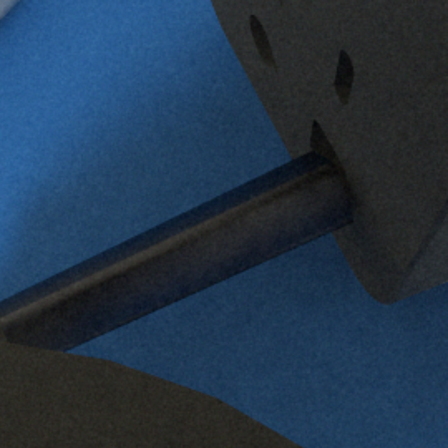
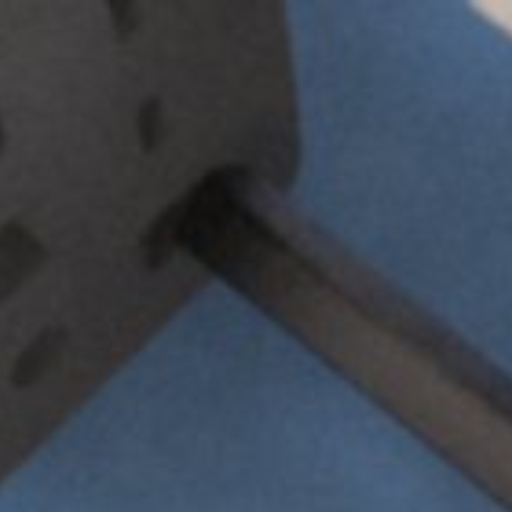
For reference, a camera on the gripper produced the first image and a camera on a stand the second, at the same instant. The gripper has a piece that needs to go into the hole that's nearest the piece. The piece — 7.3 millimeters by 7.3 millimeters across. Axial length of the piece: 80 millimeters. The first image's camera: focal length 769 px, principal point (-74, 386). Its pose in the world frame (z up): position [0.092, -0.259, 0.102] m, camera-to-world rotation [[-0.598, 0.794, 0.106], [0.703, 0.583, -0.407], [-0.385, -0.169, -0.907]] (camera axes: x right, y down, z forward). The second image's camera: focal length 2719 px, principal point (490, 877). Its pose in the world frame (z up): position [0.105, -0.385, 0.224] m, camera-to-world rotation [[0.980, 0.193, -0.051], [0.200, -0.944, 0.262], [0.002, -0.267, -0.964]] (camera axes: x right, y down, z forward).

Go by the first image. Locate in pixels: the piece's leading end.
(331, 186)
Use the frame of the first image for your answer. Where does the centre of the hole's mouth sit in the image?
(327, 160)
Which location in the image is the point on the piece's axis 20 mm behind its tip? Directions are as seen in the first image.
(150, 270)
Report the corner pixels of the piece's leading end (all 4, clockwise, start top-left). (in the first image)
(308, 147), (335, 163), (355, 226), (328, 206)
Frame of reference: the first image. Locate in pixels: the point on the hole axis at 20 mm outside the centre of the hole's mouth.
(149, 242)
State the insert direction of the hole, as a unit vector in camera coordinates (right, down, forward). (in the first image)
[0.87, -0.39, -0.30]
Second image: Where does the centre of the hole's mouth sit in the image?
(174, 227)
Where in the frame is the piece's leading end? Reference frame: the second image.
(209, 202)
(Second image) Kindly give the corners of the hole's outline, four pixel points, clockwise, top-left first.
(137, 235), (200, 174), (209, 220), (148, 279)
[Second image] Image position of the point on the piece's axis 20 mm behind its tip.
(384, 343)
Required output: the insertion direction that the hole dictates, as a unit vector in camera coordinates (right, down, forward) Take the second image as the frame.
[-0.74, -0.65, 0.18]
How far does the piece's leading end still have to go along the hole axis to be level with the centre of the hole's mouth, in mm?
1.1 mm
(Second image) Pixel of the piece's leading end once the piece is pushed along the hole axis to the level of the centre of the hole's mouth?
(199, 194)
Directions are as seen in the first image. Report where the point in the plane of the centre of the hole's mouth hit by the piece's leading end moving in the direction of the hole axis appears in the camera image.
(342, 181)
